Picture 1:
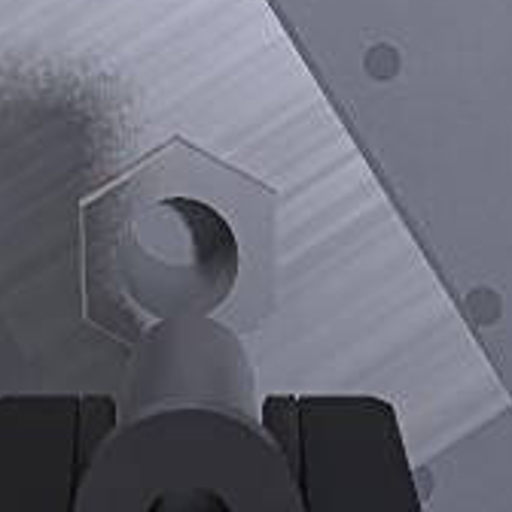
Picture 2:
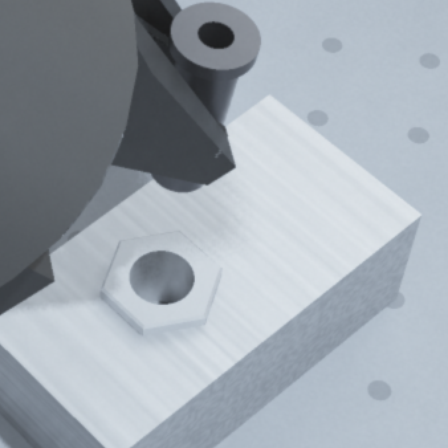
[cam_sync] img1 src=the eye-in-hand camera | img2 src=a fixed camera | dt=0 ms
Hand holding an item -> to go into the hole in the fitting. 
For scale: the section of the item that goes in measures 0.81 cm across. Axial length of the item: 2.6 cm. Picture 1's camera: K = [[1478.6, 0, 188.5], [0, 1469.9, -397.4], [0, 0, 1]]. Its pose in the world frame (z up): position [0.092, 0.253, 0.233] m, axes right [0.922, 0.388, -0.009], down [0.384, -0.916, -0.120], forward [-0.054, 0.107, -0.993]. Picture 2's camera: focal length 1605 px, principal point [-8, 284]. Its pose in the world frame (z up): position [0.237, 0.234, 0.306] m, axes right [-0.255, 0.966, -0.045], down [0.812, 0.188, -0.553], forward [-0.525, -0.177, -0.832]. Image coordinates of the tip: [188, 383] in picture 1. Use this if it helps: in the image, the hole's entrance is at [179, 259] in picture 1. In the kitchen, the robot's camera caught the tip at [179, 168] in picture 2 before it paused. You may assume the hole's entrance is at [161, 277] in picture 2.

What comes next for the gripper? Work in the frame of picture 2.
Swing the item's back end 7° to the left, pivoting on its tip. Move the item 1 mm to the left and 1 mm further from the camera. Then slide it straight in.
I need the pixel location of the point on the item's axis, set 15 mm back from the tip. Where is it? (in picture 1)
[188, 460]
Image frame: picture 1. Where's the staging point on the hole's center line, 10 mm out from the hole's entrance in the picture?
[177, 302]
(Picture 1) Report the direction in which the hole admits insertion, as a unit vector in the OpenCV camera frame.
[0.01, 0.12, 0.99]
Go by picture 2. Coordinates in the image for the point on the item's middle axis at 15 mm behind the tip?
[199, 95]
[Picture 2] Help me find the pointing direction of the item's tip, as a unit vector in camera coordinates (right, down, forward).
[-0.08, 0.56, 0.83]
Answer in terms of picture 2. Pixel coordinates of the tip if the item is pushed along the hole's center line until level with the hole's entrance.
[169, 282]
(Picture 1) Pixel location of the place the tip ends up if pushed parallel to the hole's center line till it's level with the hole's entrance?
[191, 247]
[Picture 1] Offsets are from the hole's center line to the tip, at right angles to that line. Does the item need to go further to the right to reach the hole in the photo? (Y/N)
N
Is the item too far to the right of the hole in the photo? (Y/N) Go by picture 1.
Y
